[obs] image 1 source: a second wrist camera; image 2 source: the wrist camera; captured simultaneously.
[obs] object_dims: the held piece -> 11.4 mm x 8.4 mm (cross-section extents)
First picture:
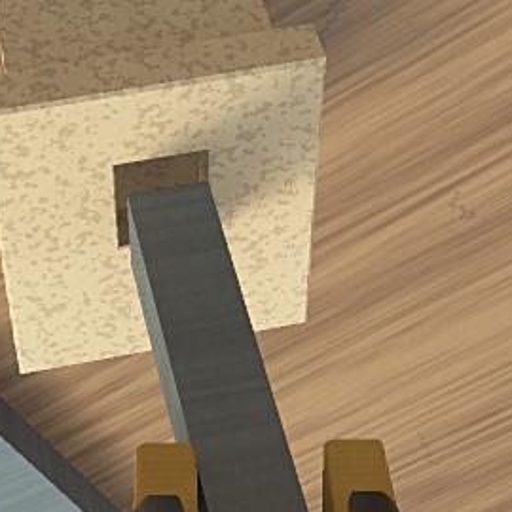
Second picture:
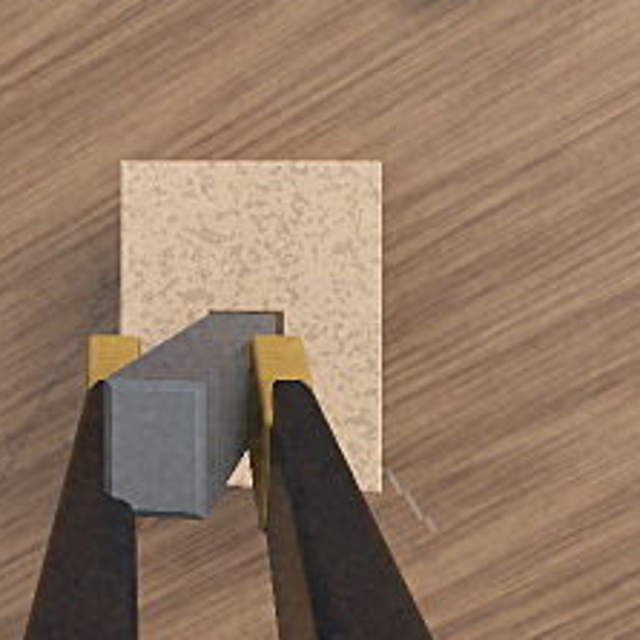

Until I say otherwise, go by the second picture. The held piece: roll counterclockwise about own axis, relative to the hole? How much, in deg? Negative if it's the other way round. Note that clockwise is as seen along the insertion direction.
0
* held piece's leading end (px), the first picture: (167, 219)
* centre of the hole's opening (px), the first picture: (163, 200)
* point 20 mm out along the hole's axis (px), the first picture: (205, 352)
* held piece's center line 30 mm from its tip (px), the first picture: (233, 460)
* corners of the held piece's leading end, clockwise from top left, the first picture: (133, 192), (199, 181), (199, 244), (136, 255)
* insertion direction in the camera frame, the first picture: [-0.21, -0.76, 0.62]
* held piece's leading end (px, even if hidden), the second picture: (243, 357)
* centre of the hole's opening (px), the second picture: (244, 360)
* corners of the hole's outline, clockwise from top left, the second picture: (207, 310), (282, 312), (282, 411), (207, 408)
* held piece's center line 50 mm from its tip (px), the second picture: (183, 418)
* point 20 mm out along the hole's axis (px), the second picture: (225, 381)
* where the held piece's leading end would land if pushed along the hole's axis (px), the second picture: (244, 355)
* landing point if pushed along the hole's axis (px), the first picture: (163, 205)
